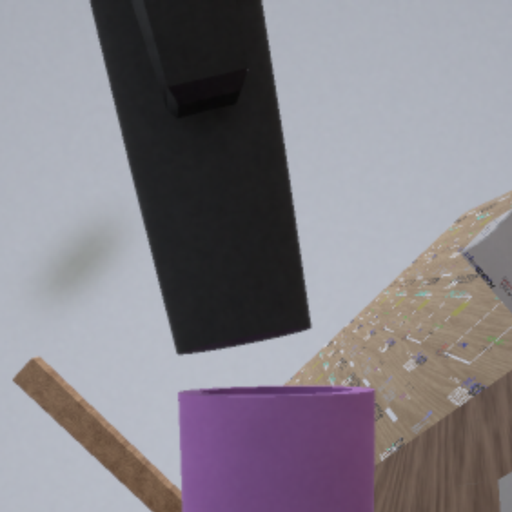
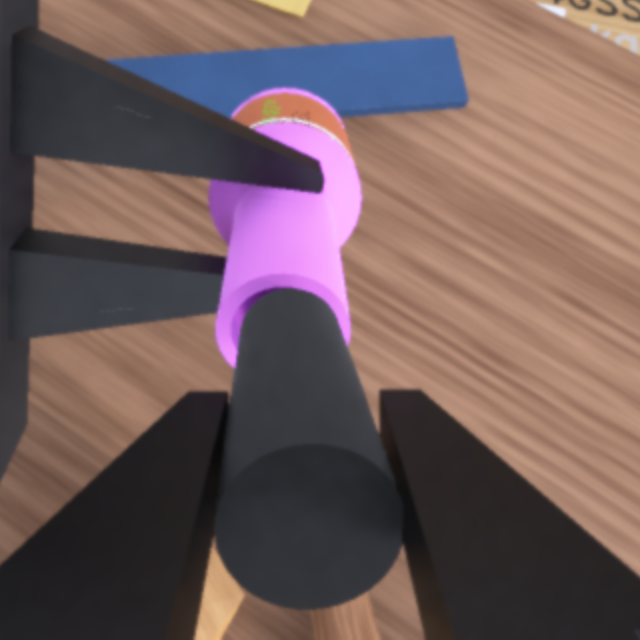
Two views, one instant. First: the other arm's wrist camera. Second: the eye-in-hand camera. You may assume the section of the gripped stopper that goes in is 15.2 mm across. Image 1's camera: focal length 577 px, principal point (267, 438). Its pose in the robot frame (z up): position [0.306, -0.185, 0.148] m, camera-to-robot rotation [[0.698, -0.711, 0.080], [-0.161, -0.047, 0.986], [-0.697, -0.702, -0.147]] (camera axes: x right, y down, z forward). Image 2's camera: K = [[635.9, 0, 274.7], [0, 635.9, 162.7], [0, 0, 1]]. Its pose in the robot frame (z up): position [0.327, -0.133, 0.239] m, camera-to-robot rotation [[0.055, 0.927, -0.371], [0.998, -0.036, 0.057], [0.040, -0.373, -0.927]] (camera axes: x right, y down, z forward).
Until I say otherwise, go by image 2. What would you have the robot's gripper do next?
Swing the gripped stopper's rear end 2.5 degrees left and 10.0 degrees to the far side, pivoting on its tip. Shift the gripped stopper 1 mm left and 3 mm to the far side. Then push it straight in.
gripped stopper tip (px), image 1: (244, 341)
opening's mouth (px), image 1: (276, 390)
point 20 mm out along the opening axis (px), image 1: (273, 184)
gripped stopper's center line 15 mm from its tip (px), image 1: (214, 190)
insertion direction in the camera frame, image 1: [0.02, 0.99, 0.13]
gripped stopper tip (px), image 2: (290, 335)
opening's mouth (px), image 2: (283, 331)
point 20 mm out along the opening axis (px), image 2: (282, 435)
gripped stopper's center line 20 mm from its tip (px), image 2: (299, 422)
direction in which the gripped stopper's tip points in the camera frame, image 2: [-0.02, -0.20, 0.98]
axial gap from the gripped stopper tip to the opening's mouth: 5 mm
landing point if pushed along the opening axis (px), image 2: (290, 314)
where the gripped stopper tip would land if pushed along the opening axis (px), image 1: (245, 390)
